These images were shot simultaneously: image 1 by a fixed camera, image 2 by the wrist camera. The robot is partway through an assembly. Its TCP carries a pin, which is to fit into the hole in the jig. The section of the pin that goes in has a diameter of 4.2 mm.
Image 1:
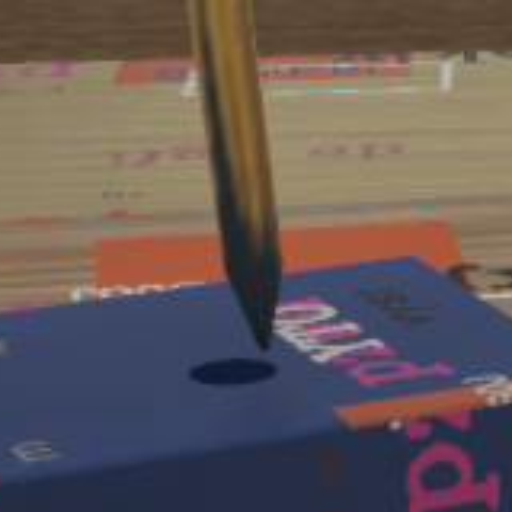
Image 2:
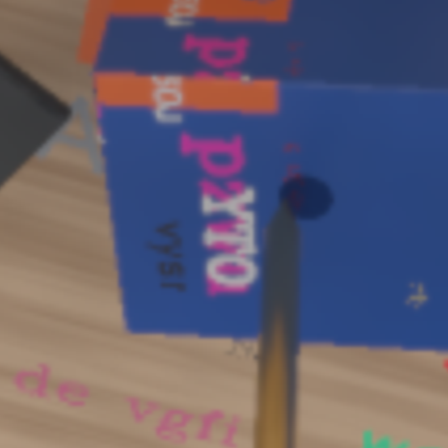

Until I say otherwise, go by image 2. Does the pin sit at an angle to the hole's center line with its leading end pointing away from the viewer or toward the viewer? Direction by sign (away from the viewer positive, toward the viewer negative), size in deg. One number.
6

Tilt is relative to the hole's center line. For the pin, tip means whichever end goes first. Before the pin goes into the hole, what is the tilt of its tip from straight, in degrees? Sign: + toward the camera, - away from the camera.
-6°
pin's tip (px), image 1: (264, 349)
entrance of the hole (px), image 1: (233, 372)
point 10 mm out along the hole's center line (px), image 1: (221, 235)
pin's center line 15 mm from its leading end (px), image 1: (238, 150)
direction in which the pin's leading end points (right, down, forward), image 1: [0.04, 0.84, 0.55]
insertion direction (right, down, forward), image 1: [0.01, 0.90, 0.44]
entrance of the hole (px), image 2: (305, 198)
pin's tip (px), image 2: (283, 201)
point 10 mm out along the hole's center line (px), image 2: (296, 256)
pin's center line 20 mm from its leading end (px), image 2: (280, 310)
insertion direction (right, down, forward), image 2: [0.12, -0.80, 0.58]
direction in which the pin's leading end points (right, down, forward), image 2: [0.04, -0.75, 0.66]
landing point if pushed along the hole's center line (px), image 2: (285, 193)
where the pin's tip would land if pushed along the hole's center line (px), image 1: (266, 369)
